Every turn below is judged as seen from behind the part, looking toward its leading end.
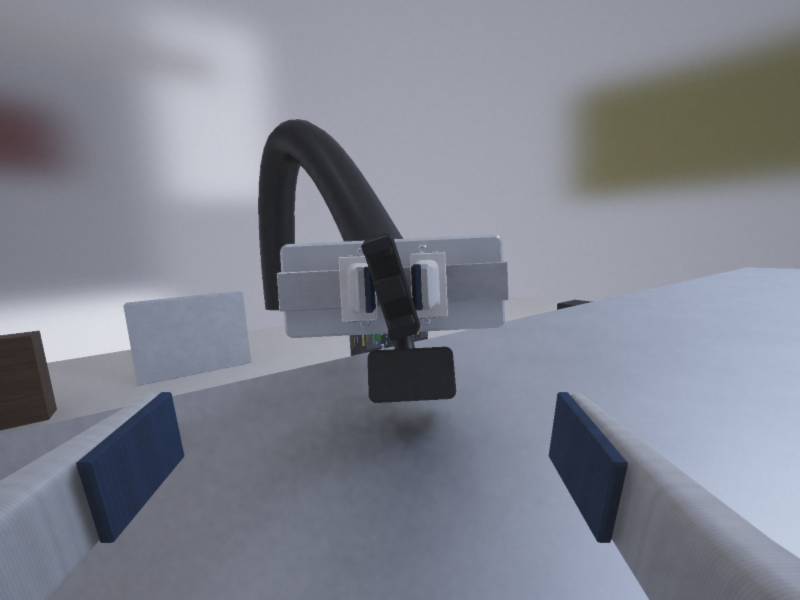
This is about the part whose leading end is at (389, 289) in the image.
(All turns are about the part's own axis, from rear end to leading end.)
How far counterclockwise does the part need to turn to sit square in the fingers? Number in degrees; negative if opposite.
14.4
